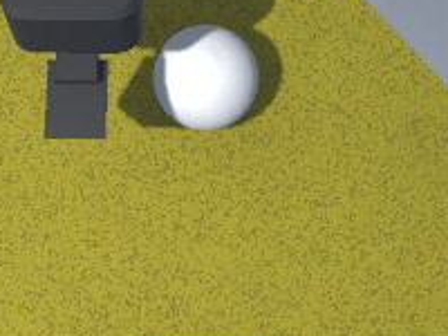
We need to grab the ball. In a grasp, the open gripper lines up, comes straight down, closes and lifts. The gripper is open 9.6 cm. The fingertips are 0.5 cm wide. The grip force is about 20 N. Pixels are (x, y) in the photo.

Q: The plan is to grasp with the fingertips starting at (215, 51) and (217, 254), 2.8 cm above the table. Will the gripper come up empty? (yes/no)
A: yes
